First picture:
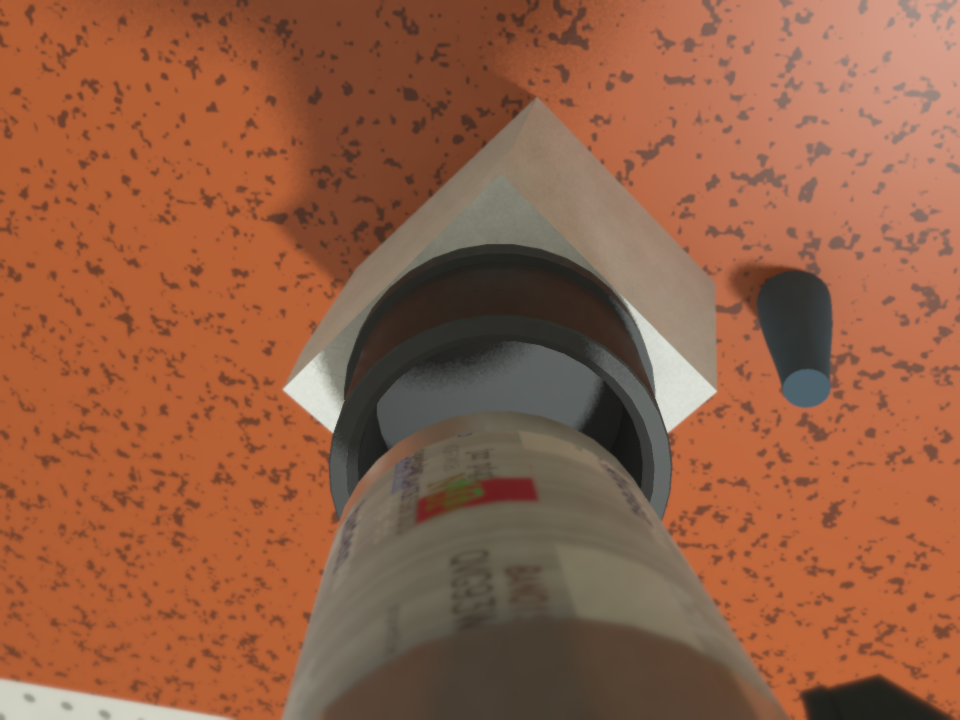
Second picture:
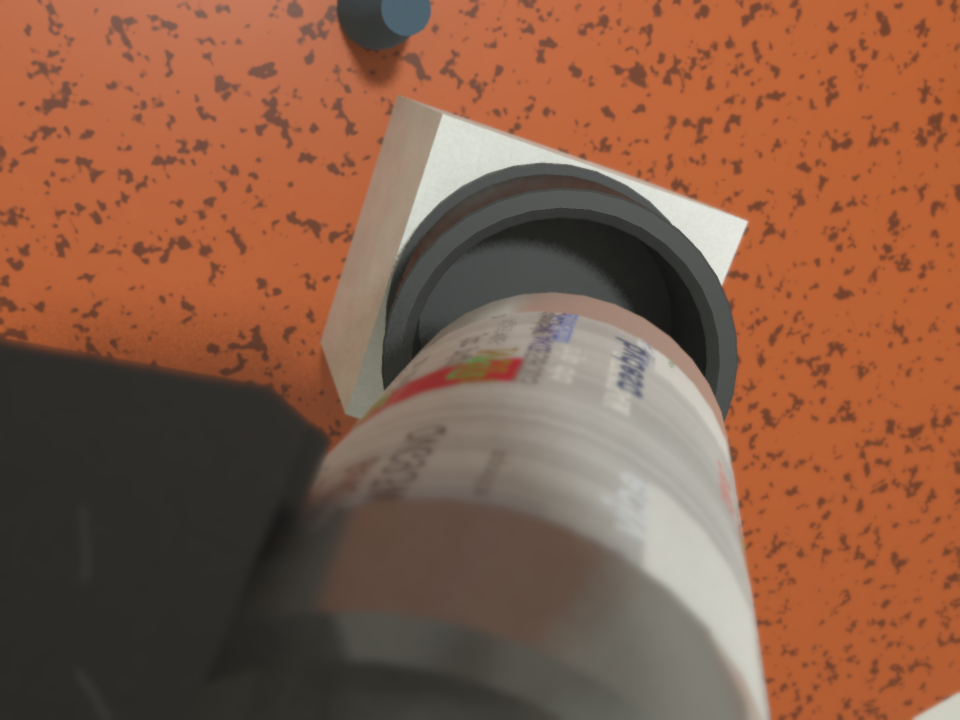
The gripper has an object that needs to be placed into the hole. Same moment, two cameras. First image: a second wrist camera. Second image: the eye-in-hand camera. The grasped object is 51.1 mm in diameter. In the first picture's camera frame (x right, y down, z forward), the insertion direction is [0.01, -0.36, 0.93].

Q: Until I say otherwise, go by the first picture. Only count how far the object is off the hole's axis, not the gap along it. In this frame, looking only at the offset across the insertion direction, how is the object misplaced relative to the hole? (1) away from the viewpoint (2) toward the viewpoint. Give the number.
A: 2
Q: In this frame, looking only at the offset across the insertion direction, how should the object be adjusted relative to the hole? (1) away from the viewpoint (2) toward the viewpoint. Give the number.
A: 1
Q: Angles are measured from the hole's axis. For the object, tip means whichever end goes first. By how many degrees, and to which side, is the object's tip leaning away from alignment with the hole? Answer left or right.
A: 3 degrees, left
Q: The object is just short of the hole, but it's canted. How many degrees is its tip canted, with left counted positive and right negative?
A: +3°
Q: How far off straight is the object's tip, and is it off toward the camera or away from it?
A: 11°, away from the camera
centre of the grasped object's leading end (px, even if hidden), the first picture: (495, 566)
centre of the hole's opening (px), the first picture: (499, 478)
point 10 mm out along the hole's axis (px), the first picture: (500, 504)
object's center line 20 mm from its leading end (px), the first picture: (504, 622)
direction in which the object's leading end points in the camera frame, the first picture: [-0.04, -0.18, 0.98]
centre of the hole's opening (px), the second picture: (560, 368)
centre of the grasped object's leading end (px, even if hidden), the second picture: (554, 455)
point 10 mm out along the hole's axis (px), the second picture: (565, 383)
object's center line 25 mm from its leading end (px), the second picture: (532, 527)
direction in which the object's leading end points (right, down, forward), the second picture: [0.18, -0.28, 0.94]
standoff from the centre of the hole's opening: 39.2 mm
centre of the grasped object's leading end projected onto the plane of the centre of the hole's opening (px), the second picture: (536, 384)
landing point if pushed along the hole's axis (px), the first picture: (495, 453)
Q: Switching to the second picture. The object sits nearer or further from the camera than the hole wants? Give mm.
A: Further, 1.7 mm.
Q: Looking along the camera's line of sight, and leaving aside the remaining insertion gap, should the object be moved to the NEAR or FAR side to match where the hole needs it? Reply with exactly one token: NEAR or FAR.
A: NEAR
